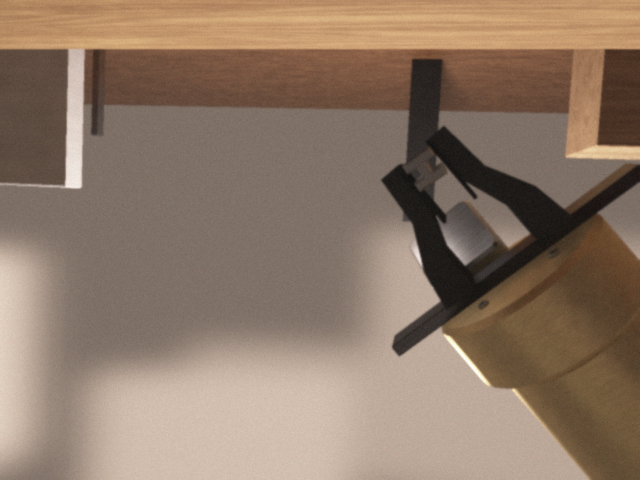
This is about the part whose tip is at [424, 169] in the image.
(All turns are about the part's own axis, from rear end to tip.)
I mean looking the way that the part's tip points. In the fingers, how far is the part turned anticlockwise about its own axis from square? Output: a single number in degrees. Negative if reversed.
+5

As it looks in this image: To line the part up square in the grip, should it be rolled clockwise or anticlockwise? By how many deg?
5° anticlockwise

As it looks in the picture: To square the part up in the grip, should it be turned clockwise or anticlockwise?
Anticlockwise

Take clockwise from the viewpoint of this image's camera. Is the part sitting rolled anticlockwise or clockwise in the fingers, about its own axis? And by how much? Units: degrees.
5° clockwise
